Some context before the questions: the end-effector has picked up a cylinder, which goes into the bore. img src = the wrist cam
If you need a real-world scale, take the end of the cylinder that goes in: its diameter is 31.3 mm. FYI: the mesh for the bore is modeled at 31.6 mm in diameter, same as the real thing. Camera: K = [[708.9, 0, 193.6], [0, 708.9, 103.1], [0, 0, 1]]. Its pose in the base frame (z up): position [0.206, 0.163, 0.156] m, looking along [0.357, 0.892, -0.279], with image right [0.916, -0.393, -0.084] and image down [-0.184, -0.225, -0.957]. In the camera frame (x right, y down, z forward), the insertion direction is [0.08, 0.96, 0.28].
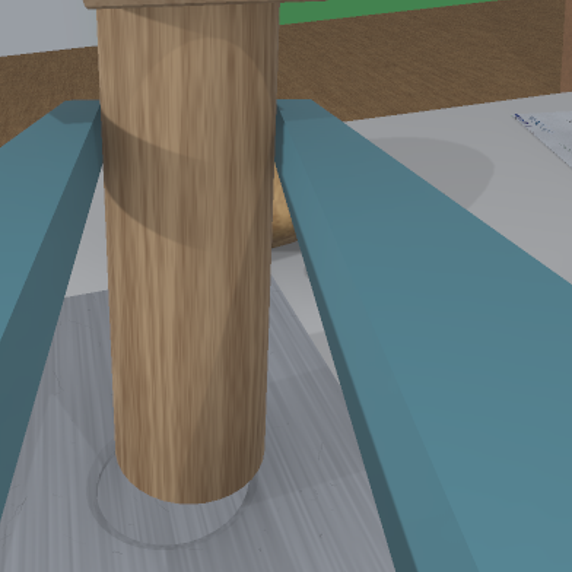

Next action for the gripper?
Tilt the cylinder's top 5° to the left, pivoting on its bottom. Move the cylinder 4.3 mm to the left and 3.5 mm nearer to the camera. Then guide it straight in.
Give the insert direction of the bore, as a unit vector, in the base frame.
[0.00, 0.00, -1.00]
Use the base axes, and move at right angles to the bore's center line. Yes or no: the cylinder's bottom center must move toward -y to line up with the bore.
yes
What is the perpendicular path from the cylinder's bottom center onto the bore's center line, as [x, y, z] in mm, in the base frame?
[-5.2, -2.0, 0.0]
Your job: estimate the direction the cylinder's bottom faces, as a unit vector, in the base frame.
[-0.07, 0.05, -1.00]
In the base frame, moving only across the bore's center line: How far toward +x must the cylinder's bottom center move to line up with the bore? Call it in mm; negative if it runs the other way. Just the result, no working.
-5.2
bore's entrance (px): [172, 474]
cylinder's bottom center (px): [190, 442]
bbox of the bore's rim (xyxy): [96, 420, 248, 540]
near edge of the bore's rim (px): [178, 539]
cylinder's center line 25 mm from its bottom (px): [189, 340]
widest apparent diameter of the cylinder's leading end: 149 px
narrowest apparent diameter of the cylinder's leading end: 112 px
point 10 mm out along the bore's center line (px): [167, 434]
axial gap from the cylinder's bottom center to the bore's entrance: 4.2 mm
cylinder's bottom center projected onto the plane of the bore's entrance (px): [191, 458]
